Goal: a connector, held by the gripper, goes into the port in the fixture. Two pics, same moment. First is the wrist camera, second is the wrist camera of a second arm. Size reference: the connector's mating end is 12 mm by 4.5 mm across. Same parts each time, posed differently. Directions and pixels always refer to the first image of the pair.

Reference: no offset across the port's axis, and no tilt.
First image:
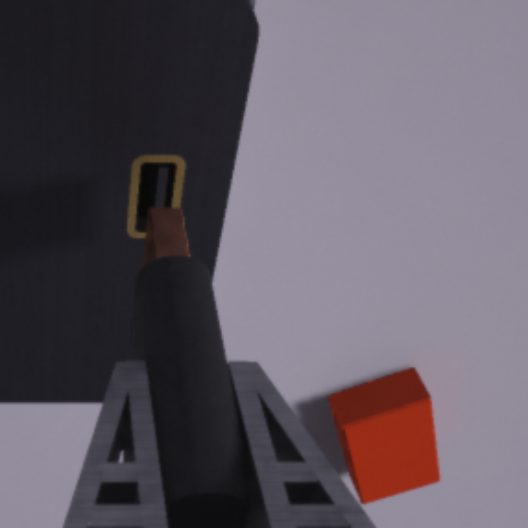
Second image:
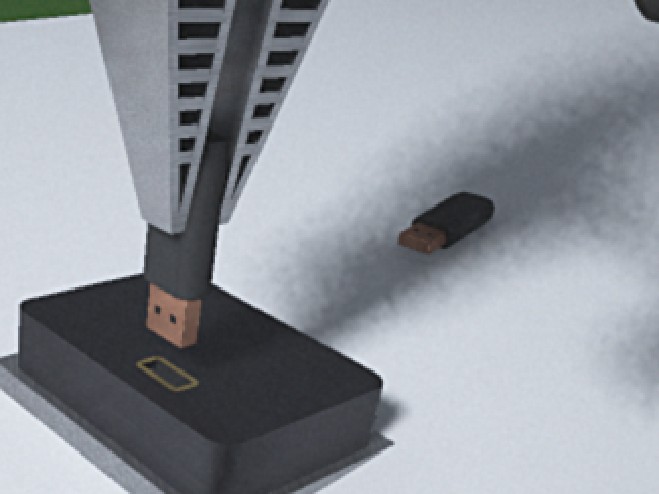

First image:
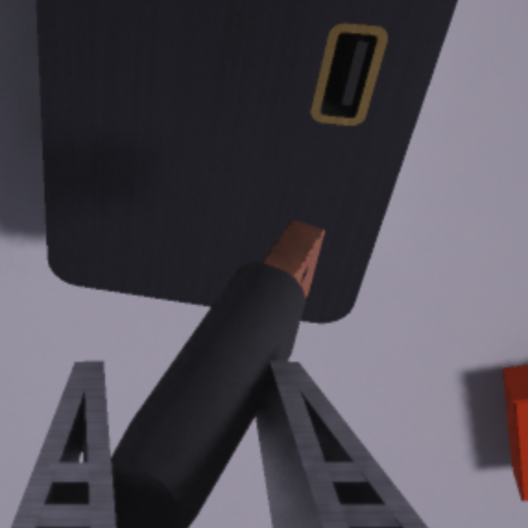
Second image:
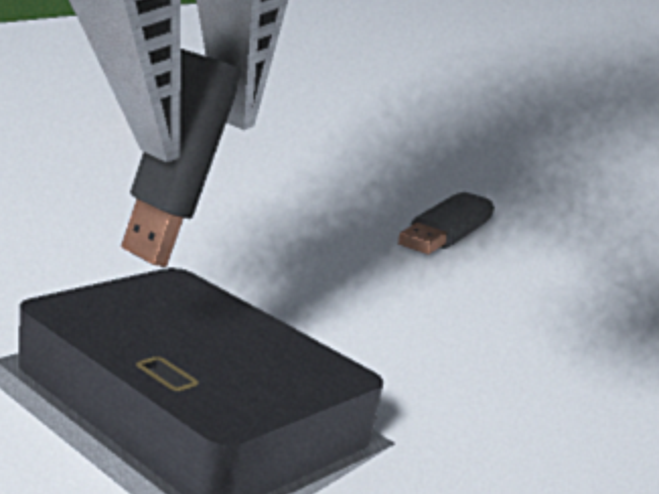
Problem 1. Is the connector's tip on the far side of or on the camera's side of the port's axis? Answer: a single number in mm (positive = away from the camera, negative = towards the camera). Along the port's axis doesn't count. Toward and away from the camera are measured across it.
14.1

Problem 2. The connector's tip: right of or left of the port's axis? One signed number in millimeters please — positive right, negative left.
-4.9

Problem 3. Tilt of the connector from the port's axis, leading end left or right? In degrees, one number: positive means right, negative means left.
18

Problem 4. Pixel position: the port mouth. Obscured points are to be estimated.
x=347, y=76

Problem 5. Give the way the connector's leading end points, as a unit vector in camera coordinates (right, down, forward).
[0.54, -0.63, 0.56]

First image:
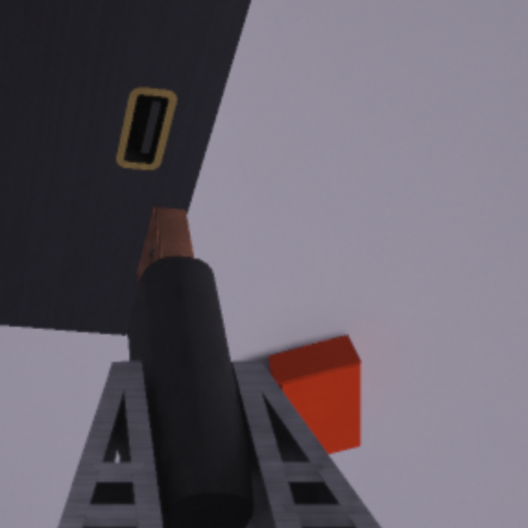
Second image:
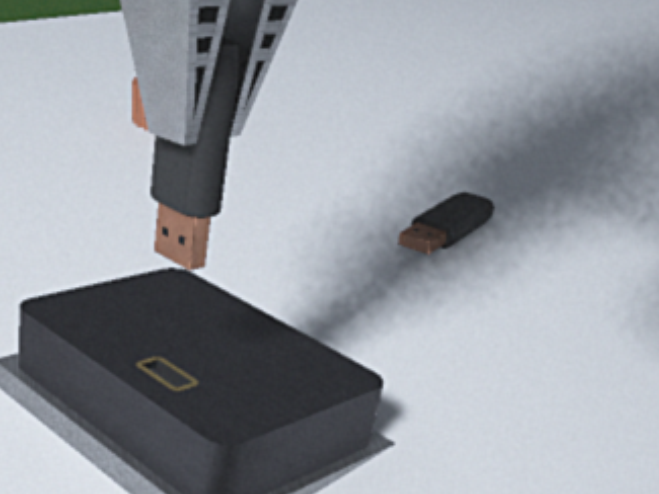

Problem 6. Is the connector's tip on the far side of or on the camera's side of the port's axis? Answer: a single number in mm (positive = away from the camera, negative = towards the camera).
0.0

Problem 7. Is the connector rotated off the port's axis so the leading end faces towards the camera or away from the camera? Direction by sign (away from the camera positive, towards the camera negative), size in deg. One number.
0

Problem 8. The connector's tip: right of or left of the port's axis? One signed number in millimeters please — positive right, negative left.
0.0

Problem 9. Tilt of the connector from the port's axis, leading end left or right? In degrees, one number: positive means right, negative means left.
0

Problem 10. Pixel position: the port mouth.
x=145, y=130

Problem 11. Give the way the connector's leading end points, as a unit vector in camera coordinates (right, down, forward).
[0.00, -0.72, 0.69]

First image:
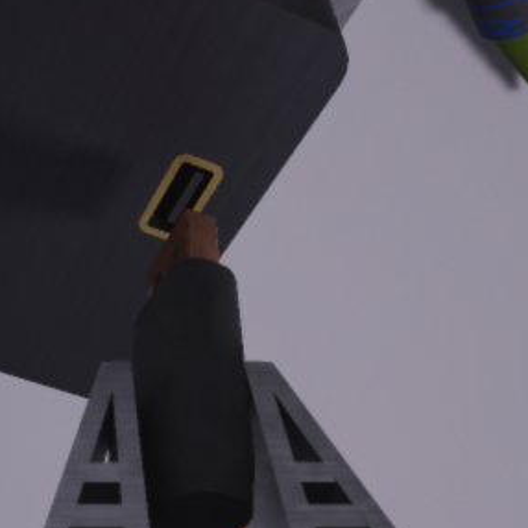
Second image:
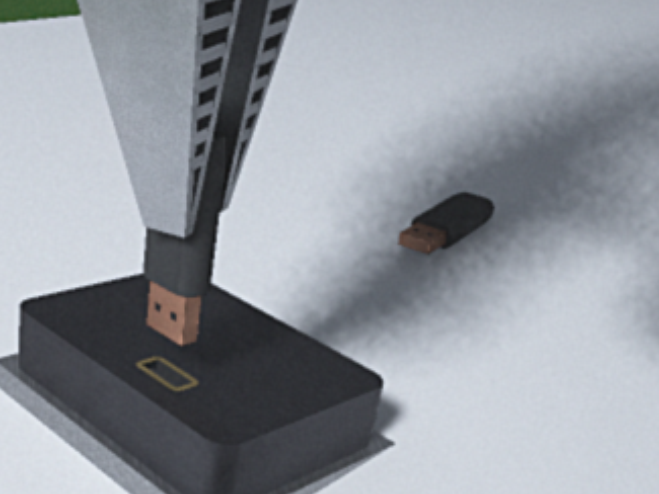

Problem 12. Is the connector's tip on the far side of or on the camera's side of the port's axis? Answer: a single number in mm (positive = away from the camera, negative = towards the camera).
0.0

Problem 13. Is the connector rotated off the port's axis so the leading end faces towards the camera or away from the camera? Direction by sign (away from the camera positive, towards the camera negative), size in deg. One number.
0

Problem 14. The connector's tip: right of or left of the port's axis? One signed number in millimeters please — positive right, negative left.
0.0

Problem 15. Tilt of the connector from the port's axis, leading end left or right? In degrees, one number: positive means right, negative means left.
0

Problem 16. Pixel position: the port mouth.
x=179, y=199

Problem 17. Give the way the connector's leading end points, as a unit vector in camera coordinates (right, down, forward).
[0.08, -0.71, 0.69]
